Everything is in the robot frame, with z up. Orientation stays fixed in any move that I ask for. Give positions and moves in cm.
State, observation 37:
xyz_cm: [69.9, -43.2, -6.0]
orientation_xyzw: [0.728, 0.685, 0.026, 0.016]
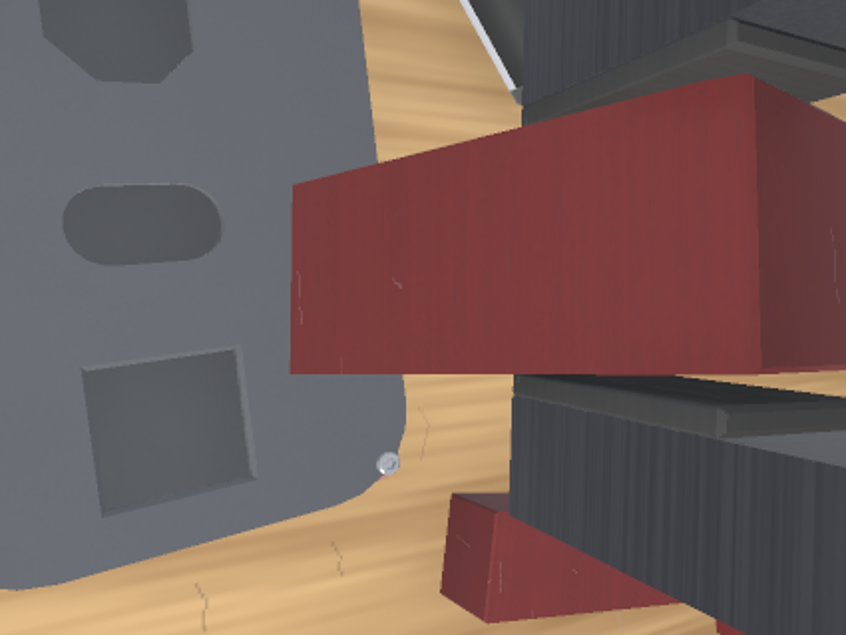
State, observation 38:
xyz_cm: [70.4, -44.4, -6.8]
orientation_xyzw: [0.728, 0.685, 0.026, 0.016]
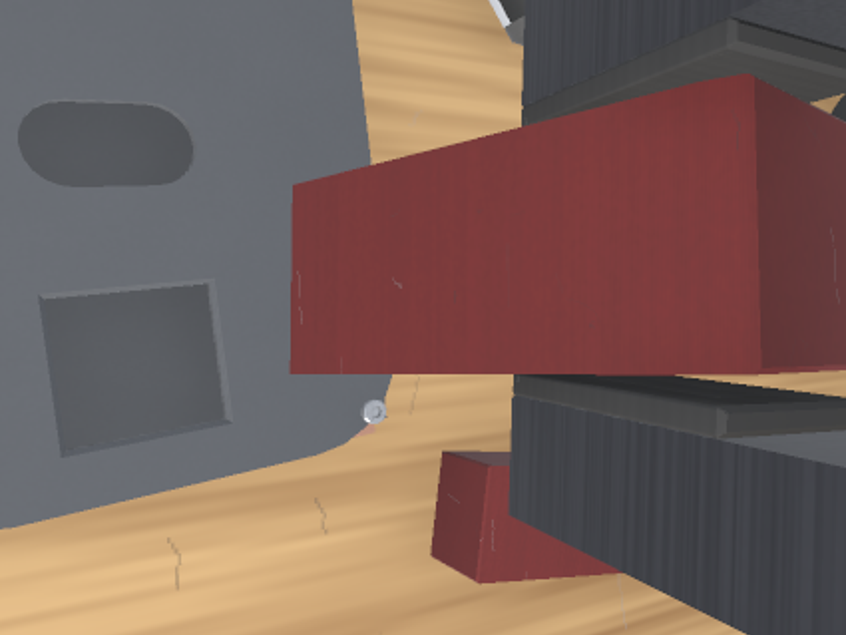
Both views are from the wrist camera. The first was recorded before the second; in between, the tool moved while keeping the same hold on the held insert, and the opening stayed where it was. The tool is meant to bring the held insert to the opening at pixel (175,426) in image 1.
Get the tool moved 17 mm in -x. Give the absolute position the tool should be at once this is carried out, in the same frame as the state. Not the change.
[68.7, -44.4, -6.8]
